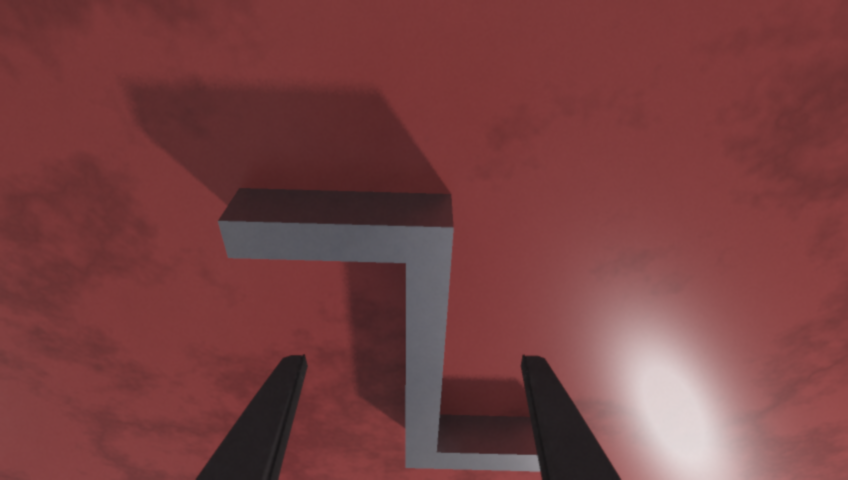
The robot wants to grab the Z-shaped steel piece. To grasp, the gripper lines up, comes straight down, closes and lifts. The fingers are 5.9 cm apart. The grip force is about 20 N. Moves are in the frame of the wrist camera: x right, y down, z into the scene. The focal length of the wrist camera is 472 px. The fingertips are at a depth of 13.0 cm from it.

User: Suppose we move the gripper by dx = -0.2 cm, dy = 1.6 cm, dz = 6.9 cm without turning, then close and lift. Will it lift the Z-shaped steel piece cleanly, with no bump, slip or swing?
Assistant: Yes.

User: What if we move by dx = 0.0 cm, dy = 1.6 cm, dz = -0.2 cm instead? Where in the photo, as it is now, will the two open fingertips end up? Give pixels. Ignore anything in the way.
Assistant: (304, 420) and (523, 421)

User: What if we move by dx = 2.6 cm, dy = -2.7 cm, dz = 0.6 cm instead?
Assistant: (403, 259) and (608, 258)
